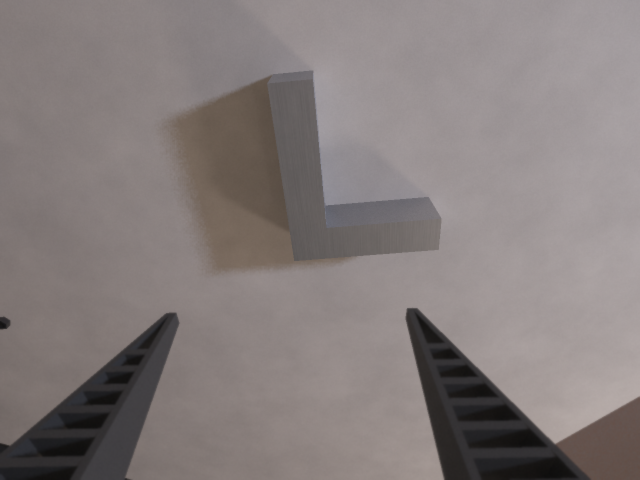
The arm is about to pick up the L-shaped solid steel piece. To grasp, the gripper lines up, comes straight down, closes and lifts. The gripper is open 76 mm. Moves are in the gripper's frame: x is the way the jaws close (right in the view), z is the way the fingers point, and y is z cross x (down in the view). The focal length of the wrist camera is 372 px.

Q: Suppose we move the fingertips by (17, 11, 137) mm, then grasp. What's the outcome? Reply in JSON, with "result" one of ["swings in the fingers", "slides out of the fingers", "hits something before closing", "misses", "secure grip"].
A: {"result": "secure grip"}
